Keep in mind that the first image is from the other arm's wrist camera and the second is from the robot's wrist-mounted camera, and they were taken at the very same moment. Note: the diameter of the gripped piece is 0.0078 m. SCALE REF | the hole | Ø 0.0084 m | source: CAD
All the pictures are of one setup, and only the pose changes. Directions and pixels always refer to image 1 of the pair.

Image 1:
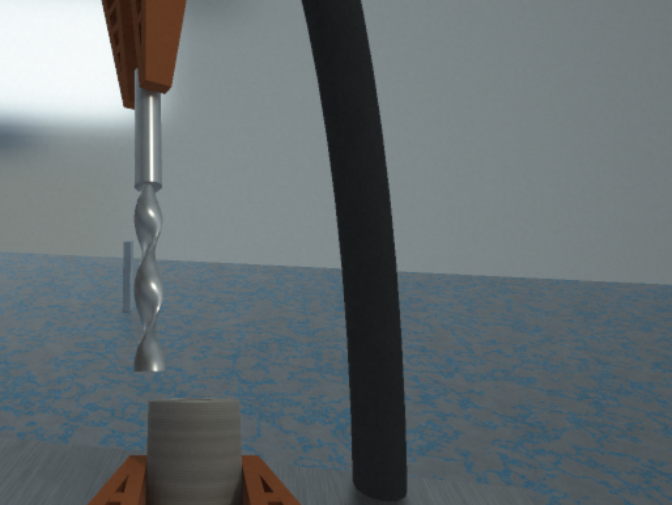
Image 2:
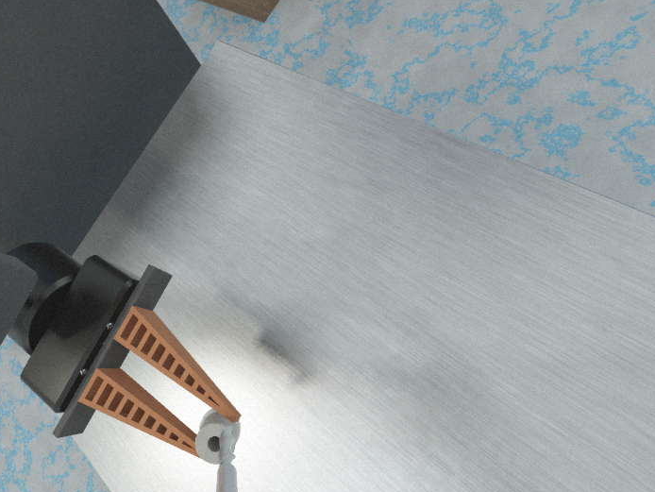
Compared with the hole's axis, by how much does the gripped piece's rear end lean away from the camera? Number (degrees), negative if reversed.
4
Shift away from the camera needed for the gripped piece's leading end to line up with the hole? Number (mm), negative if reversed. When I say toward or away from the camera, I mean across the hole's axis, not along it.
-2.3

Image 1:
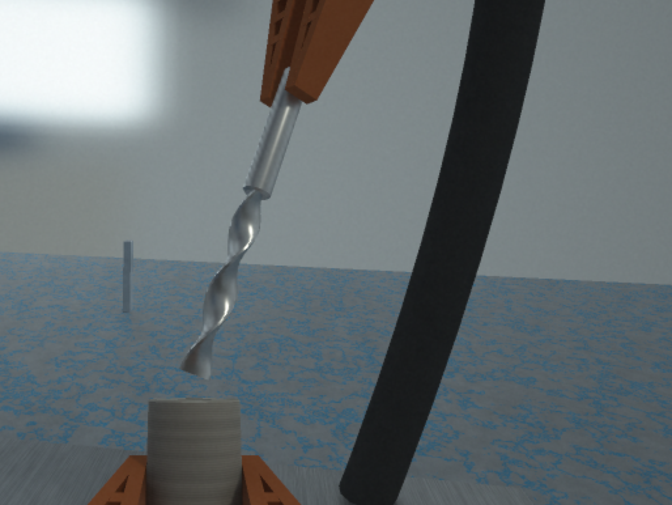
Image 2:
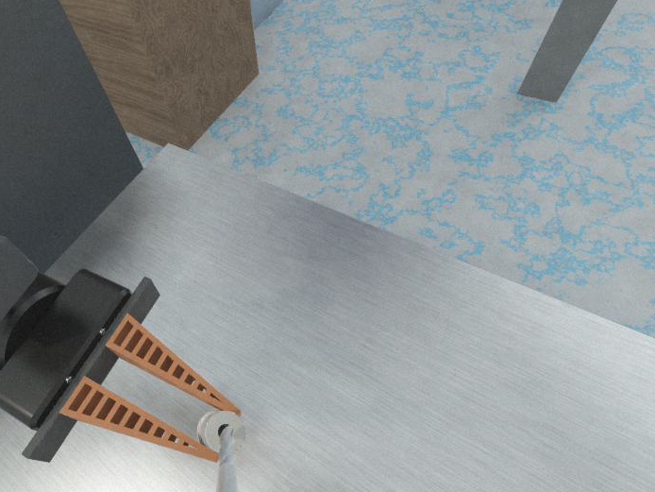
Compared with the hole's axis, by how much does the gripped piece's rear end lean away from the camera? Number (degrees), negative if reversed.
0
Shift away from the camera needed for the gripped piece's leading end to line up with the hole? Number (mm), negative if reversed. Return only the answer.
0.0
